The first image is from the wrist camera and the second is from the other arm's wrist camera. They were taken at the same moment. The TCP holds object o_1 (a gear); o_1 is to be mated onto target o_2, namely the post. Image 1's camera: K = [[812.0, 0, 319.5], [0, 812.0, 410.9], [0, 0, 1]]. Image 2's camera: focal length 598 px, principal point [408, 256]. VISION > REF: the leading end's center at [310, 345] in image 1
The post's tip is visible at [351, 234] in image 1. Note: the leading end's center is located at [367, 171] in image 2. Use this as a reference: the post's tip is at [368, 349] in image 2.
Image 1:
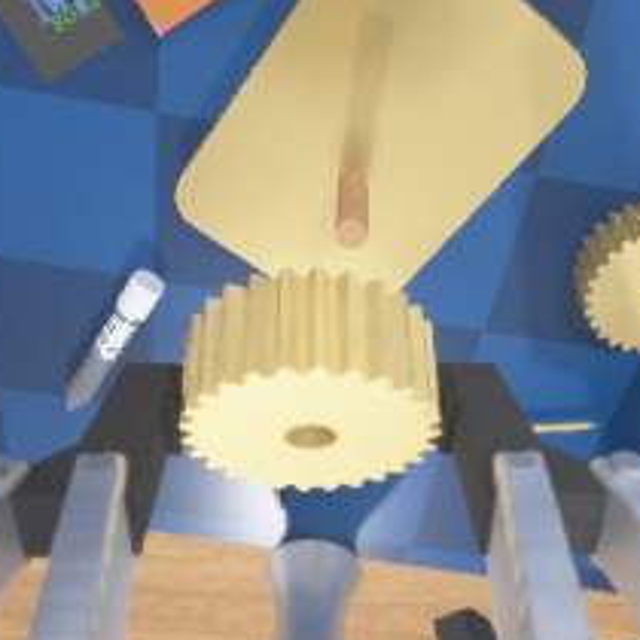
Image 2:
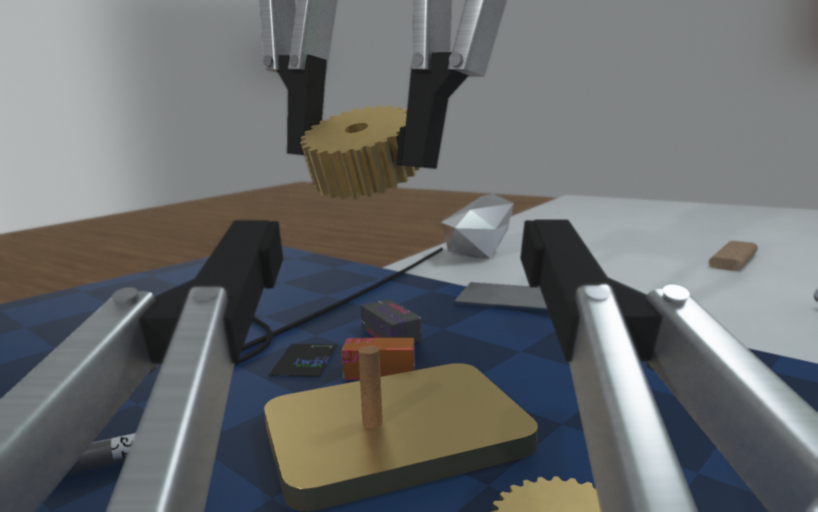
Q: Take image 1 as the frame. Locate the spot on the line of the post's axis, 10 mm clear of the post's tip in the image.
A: [351, 252]

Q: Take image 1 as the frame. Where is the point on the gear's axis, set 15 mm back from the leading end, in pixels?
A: [310, 416]

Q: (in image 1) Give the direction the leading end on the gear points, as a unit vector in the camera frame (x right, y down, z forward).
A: [-0.01, -0.87, 0.49]

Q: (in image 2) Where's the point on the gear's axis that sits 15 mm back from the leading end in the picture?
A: [358, 137]

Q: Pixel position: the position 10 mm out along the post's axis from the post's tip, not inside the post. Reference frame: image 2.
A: [367, 326]

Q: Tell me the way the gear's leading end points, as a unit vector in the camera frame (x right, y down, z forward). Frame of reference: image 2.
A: [0.19, 0.82, 0.55]

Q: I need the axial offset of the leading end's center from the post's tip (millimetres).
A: 71.1 mm

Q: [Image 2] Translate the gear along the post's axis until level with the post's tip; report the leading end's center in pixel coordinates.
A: [375, 335]

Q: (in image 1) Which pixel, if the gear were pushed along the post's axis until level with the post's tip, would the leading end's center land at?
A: [325, 183]

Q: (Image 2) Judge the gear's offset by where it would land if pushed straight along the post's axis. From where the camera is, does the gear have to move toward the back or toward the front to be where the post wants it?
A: front

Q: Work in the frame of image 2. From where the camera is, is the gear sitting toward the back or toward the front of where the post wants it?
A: back

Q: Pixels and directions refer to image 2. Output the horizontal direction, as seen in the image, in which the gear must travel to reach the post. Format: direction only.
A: left

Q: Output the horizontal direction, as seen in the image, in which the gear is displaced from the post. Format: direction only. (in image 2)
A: right

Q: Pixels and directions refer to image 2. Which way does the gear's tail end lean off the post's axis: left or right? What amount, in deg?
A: left, 10°

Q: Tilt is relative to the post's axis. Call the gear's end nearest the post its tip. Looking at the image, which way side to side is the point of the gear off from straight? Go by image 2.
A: Right

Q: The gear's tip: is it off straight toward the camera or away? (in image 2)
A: Away, by 19°.

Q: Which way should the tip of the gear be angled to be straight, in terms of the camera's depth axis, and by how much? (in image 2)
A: Toward the camera, 19°

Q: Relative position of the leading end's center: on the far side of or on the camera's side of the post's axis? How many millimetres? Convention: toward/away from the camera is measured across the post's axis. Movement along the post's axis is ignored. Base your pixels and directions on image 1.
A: camera's side, 13.6 mm

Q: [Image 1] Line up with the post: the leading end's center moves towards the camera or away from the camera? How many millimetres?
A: away, 13.6 mm

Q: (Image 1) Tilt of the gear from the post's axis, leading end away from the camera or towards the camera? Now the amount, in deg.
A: towards, 21°

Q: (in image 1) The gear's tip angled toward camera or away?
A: toward
